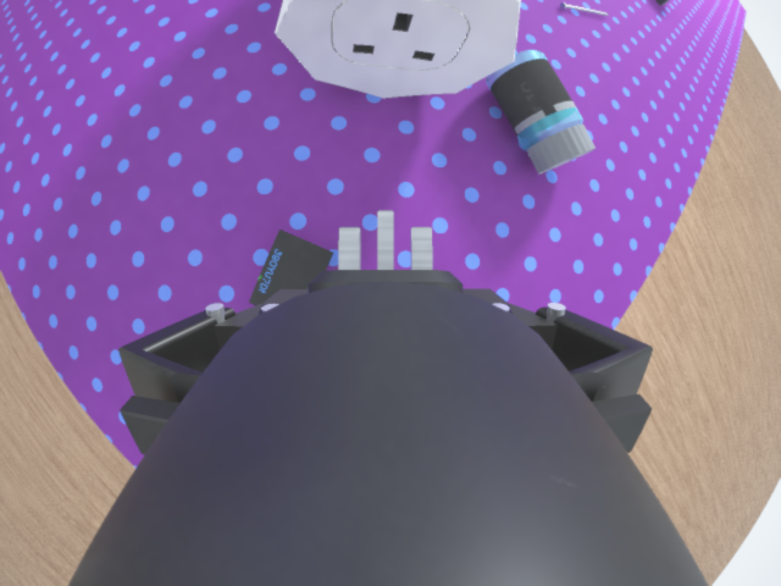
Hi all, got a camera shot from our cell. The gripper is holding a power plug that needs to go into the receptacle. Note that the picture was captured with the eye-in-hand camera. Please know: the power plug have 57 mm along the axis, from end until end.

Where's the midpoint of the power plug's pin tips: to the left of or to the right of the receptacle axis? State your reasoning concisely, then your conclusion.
Leading end at [385, 220], receptacle at [398, 36]
Gap along the axis ≈ 66.3 mm
Pushed straight in, it lands at [391, 36]
Its miss has a component of 7.1 px to the left
Scale that way ≈ 2.96 px/mm
Offset = 7.1 / 2.96 = 2.4 mm
=> left
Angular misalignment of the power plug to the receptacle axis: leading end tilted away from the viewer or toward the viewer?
away
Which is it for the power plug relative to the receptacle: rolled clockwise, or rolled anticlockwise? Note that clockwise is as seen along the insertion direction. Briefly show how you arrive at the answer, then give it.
Across its leading end, its midline runs from [335, 221] to [435, 221]
Matched to the receptacle, that would run from [335, 219] to [433, 222]
So it's rolled about 8° anticlockwise
=> anticlockwise
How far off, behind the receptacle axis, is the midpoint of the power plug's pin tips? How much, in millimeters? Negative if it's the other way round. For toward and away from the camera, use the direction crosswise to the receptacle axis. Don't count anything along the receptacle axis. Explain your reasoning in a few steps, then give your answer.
Leading end at [385, 220], receptacle at [398, 36]
Gap along the axis ≈ 66.3 mm
Pushed straight in, it lands at [391, 36]
Its miss has a component of 0.9 px away from the viewer
Scale that way ≈ 1.78 px/mm
Offset = 0.9 / 1.78 = 0.5 mm
=> 0.5
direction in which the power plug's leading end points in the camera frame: [0.00, -1.00, 0.03]
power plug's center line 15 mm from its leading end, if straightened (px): [384, 273]
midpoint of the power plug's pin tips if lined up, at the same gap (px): [394, 220]
